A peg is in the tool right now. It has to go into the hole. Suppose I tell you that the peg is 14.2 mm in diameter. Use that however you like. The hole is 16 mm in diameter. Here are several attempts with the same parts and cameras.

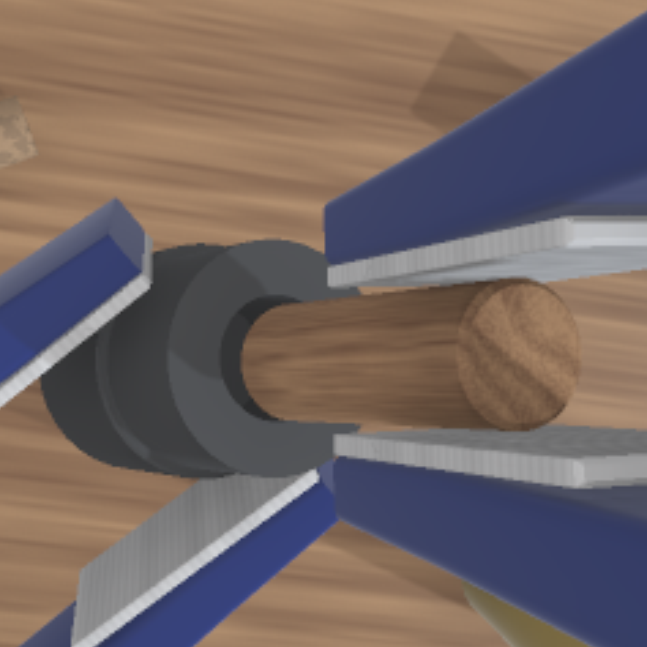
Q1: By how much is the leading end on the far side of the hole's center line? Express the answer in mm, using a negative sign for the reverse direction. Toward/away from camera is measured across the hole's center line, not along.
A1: -0.6
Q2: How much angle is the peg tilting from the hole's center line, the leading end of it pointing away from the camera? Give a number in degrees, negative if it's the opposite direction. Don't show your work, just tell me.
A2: 0
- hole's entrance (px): (277, 358)
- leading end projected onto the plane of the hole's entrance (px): (273, 362)

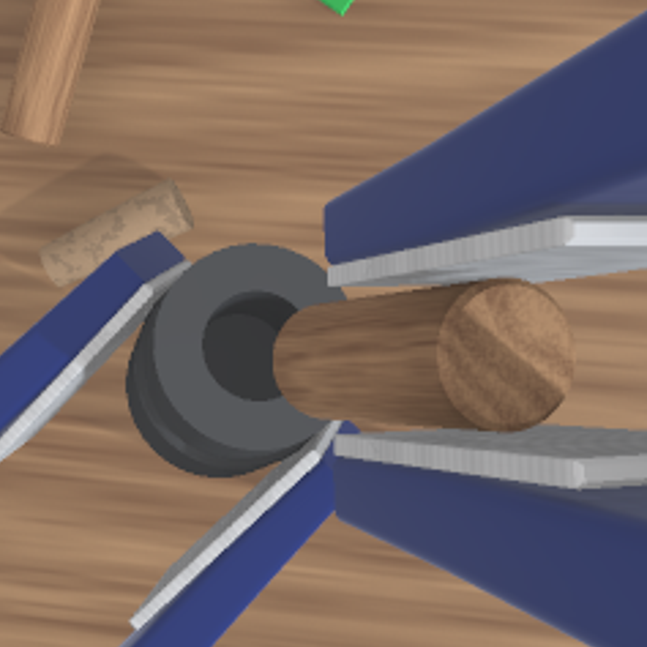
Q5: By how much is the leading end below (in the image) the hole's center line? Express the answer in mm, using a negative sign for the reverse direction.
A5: 5.8
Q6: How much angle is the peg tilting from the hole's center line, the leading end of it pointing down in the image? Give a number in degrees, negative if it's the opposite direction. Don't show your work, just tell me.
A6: -7
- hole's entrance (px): (257, 345)
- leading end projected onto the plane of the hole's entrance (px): (287, 386)

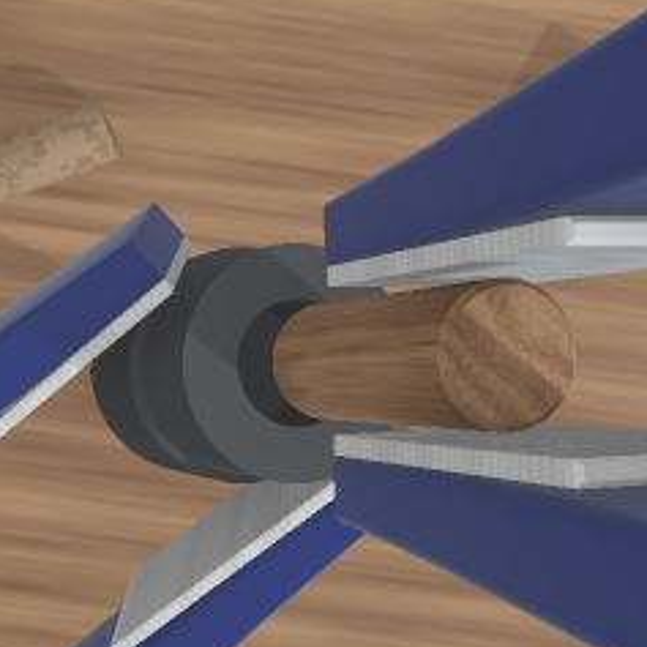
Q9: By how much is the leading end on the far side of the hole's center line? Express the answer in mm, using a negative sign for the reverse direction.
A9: 2.5
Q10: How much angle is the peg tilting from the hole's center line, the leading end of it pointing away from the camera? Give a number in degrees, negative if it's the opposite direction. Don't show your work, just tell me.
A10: 0
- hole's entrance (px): (298, 363)
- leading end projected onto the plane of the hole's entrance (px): (317, 361)

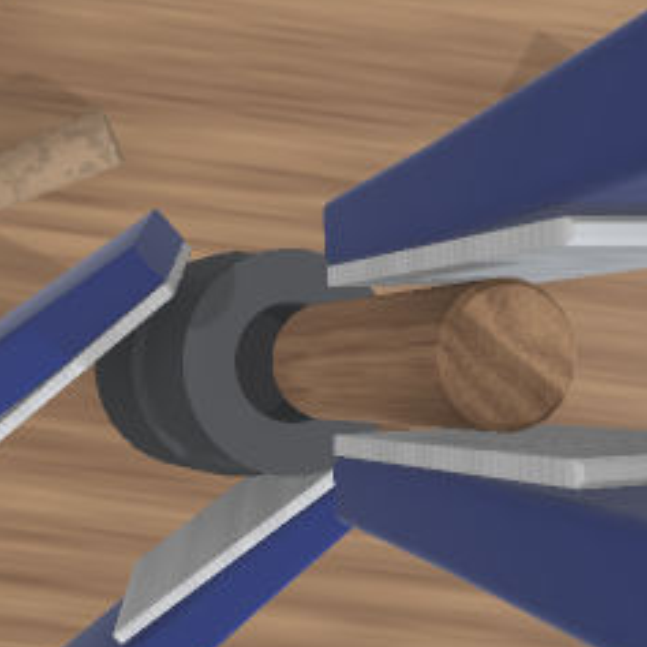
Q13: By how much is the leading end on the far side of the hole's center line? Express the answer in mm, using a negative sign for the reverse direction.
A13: 0.0
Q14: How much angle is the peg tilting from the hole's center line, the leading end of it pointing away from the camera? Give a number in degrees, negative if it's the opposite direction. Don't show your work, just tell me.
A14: 0
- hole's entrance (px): (292, 362)
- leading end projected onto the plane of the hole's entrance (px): (292, 362)
